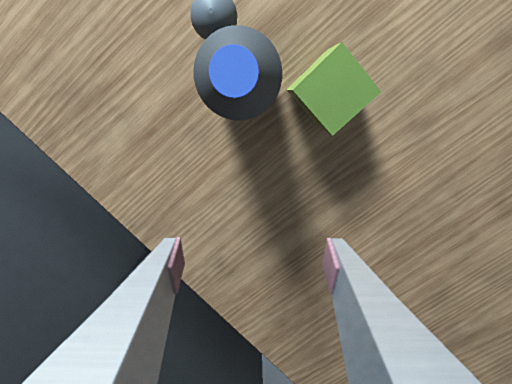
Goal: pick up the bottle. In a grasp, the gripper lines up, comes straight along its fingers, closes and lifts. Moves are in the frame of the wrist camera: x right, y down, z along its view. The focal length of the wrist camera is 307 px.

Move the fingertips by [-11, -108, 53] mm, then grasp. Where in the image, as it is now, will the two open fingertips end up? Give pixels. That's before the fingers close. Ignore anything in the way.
[185, 59] and [286, 60]

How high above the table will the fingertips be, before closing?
137 mm

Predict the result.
It's held firmly, and lifts cleanly.
